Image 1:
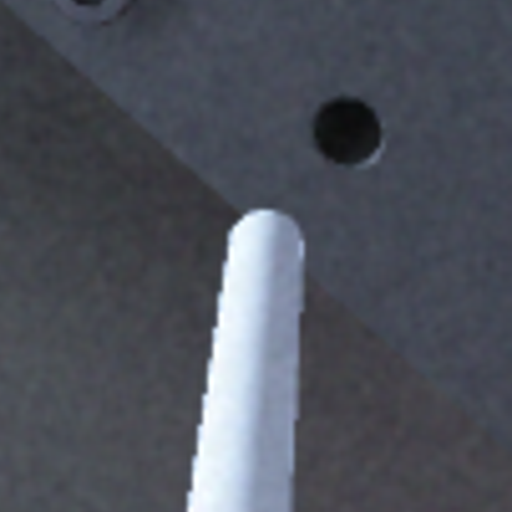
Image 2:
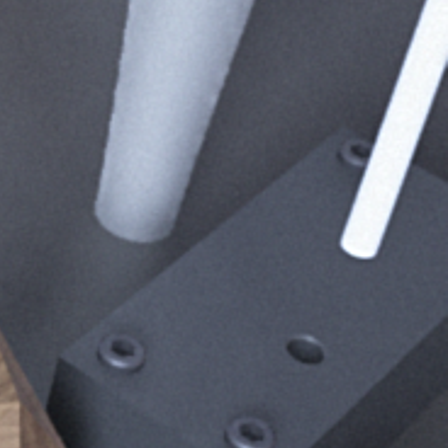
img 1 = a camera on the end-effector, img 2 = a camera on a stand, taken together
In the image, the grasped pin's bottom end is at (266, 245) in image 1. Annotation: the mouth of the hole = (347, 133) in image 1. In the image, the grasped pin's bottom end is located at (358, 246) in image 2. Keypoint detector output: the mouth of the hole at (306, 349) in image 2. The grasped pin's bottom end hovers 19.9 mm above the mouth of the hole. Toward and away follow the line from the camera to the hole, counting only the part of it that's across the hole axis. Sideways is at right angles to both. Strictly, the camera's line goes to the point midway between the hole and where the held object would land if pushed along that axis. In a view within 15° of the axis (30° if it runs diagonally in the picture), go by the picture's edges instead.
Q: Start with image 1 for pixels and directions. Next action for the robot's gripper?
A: Swing the grasped pin's tail end 7.9° to the left, pivoting on its tip. Shift the grasped pin 1.6 mm to the right and 2.0 mm toward the viewer. Then push it straight in.
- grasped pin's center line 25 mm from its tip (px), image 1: (243, 478)
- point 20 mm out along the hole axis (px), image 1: (306, 227)
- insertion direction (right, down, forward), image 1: [0.13, -0.18, 0.98]
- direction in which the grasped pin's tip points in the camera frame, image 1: [0.01, -0.24, 0.97]
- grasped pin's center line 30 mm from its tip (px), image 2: (435, 33)
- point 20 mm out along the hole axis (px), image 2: (345, 232)
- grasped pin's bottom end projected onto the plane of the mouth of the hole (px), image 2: (318, 363)
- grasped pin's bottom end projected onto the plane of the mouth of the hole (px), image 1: (314, 149)
